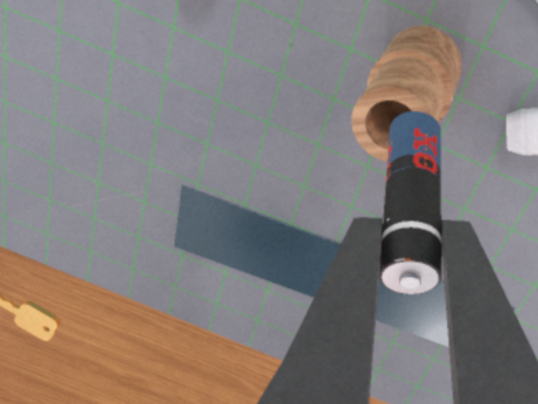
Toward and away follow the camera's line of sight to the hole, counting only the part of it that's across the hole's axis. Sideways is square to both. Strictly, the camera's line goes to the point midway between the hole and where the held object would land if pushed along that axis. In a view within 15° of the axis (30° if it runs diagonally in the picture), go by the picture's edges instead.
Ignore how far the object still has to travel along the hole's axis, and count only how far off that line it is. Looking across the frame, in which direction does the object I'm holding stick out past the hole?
To the right.
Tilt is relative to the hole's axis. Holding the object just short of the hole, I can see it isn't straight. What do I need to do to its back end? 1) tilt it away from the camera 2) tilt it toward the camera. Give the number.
2
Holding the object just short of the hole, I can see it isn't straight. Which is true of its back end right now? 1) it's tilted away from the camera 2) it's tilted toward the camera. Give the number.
1
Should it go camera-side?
No.
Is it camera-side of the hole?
Yes.
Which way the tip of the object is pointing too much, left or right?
It points too much to the left.
